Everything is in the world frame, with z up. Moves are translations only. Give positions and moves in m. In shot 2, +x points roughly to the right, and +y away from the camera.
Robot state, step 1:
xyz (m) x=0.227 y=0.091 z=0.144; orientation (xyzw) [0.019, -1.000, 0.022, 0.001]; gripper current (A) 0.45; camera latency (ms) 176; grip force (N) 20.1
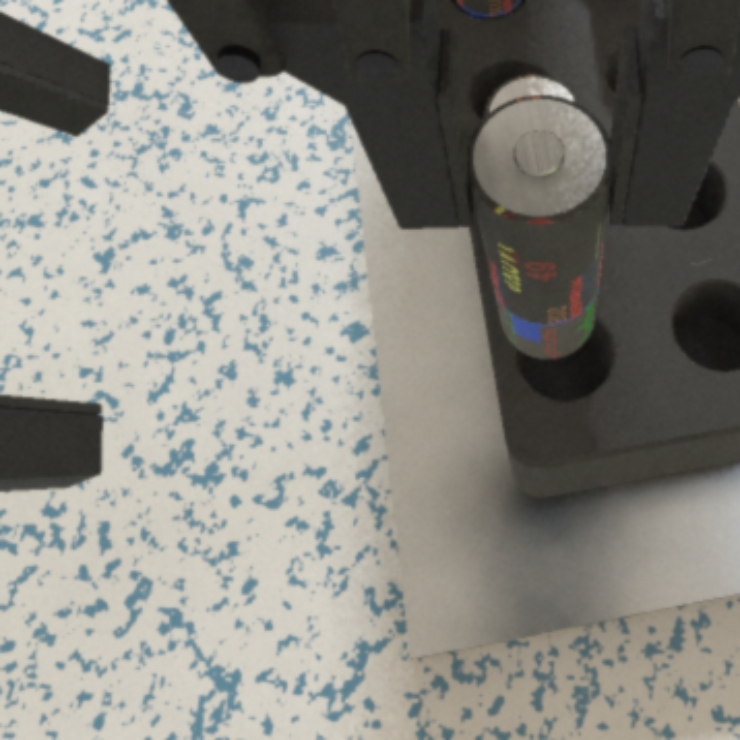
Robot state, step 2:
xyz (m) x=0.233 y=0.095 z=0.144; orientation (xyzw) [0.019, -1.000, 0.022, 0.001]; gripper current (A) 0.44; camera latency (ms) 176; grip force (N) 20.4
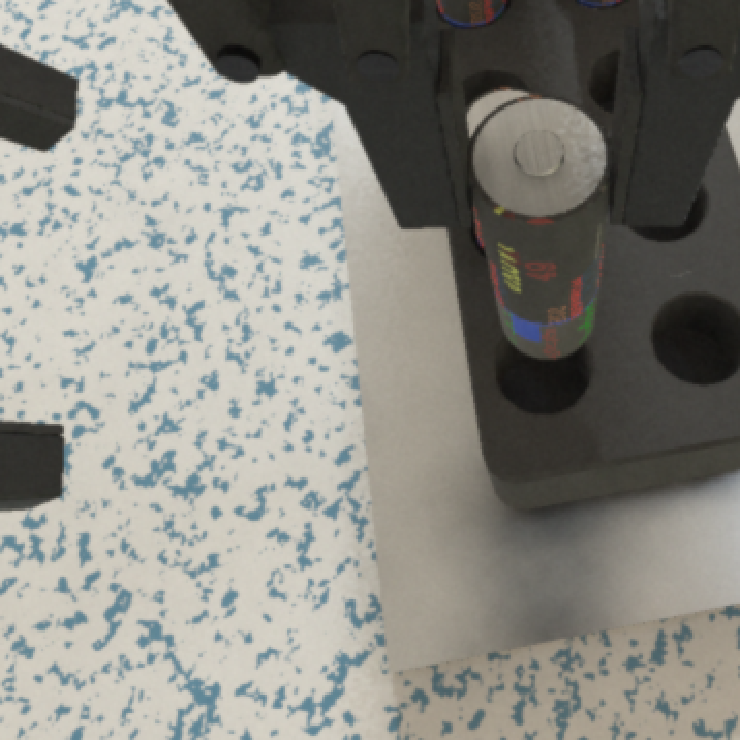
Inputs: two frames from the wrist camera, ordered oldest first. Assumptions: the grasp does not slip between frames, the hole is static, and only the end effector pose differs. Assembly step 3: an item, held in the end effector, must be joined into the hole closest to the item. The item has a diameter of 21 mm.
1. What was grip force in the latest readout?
20.4 N

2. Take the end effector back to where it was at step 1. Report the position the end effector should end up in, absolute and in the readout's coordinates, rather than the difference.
x=0.227 y=0.091 z=0.144

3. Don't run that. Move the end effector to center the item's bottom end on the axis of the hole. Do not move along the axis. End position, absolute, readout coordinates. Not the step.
x=0.232 y=0.090 z=0.144
